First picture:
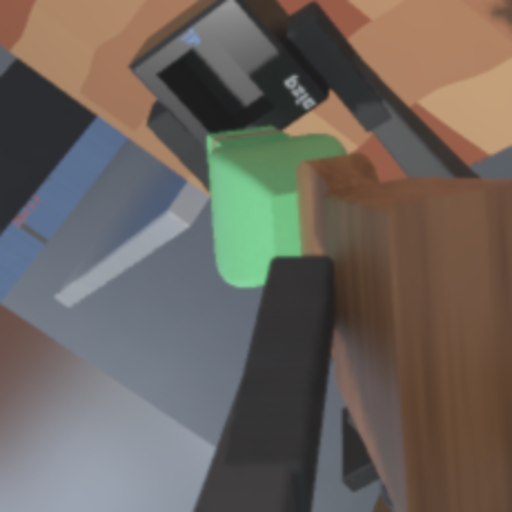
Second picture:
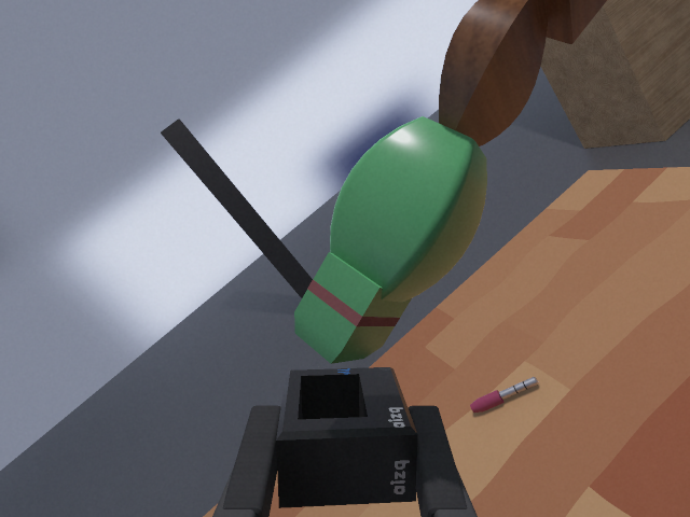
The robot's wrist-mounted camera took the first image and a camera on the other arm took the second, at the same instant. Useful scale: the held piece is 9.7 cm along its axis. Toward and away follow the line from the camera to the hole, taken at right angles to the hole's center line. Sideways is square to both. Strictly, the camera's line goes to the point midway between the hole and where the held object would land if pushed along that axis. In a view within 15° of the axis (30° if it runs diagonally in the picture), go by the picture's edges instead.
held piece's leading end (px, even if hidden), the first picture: (237, 173)
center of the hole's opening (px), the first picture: (215, 91)
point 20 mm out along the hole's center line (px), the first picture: (193, 139)
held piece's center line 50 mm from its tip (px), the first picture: (321, 237)
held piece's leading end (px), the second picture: (331, 346)
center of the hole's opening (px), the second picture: (331, 394)
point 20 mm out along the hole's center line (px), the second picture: (330, 309)
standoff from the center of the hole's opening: 16.1 mm
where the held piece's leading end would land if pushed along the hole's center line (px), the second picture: (332, 422)
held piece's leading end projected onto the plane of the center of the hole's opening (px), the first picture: (252, 132)
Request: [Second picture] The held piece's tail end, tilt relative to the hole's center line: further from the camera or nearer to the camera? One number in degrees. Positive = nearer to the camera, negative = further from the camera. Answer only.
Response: -0.8
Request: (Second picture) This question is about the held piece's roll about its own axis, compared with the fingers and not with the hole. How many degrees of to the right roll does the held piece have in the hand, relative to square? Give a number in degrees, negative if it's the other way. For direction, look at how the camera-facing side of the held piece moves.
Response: 3.2
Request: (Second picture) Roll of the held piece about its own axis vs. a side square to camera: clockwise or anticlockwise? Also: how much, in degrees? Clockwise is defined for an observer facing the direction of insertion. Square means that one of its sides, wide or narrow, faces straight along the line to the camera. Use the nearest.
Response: clockwise, 23.8°
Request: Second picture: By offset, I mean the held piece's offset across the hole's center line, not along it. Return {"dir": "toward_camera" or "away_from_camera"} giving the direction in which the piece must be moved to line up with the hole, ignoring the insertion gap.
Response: {"dir": "away_from_camera"}
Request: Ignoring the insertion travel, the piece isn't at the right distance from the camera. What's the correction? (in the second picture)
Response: Move it farther from the camera.
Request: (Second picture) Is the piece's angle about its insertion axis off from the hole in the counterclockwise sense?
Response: No.
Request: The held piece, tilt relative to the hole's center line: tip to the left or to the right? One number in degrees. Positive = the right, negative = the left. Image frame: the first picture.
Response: -14.6
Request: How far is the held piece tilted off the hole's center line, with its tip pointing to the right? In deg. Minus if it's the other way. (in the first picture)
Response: -14.6
